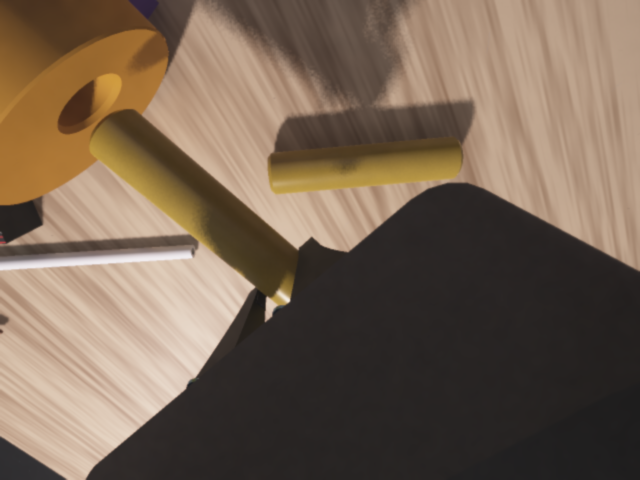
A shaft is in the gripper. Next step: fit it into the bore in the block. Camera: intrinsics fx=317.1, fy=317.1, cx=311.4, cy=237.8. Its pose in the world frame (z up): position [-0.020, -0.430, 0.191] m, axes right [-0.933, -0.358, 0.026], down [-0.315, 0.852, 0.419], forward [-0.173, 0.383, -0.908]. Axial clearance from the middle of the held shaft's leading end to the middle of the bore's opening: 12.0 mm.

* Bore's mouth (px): (91, 104)
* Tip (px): (111, 129)
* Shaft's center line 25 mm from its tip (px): (165, 174)
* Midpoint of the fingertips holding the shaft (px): (283, 267)
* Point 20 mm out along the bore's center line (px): (137, 143)
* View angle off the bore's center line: 70°
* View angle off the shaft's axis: 65°
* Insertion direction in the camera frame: [-0.70, -0.64, -0.32]
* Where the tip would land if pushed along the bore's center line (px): (82, 105)
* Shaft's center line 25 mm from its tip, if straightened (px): (167, 176)
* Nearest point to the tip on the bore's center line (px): (119, 128)
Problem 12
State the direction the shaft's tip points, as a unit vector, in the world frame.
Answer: [0.93, -0.35, -0.14]
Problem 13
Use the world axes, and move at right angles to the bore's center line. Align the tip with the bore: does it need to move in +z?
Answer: No
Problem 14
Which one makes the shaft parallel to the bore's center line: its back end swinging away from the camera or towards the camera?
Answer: Away
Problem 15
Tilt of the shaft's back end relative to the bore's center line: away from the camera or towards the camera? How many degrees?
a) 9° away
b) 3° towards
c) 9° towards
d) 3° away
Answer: c
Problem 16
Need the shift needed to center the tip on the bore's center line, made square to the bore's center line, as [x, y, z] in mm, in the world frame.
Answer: [0.1, 0.1, -5.7]
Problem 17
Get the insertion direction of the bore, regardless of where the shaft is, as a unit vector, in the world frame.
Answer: [0.91, -0.42, 0.00]
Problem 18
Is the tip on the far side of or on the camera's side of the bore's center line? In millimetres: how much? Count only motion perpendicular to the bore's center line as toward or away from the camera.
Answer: 5.2 mm to the camera's side
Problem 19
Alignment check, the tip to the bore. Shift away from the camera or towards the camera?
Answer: Away
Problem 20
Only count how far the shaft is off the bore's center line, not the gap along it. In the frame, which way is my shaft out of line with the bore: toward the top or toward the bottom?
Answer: bottom
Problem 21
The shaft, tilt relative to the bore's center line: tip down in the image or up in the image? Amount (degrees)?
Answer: 0°
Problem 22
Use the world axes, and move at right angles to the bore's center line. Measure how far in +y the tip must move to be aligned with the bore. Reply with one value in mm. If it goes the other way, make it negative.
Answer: 0.1
